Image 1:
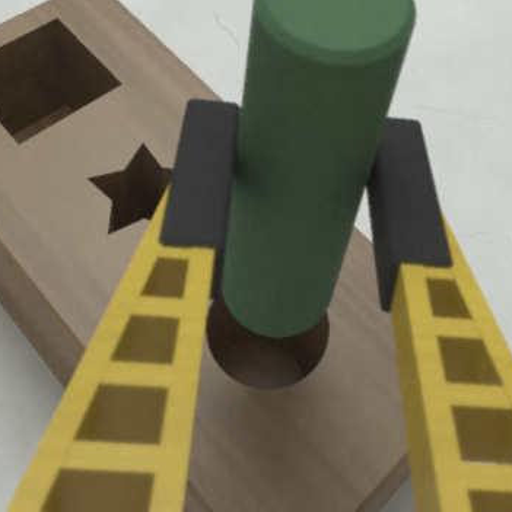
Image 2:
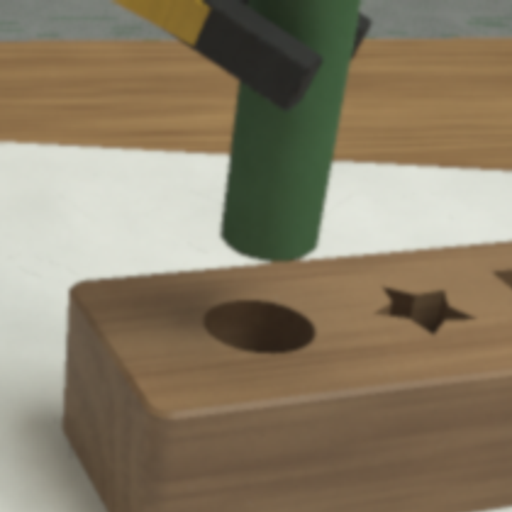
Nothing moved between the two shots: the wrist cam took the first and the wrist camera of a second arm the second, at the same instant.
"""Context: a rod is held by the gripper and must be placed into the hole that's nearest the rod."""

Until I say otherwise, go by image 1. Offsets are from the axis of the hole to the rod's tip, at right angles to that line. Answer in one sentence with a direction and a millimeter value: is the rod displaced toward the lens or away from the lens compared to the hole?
It is displaced 0.8 mm toward the lens.
